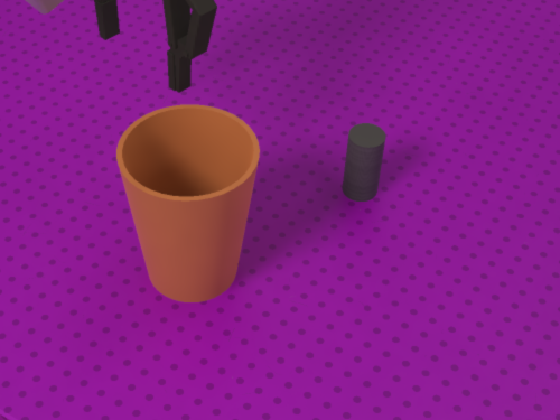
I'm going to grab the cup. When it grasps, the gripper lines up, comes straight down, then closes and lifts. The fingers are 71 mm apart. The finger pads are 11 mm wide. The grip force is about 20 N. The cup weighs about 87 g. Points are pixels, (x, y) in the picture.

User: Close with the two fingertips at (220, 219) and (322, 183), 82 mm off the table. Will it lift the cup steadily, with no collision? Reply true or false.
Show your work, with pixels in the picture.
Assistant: Way in: a finger hits the cup at (214, 197).
Answer: false
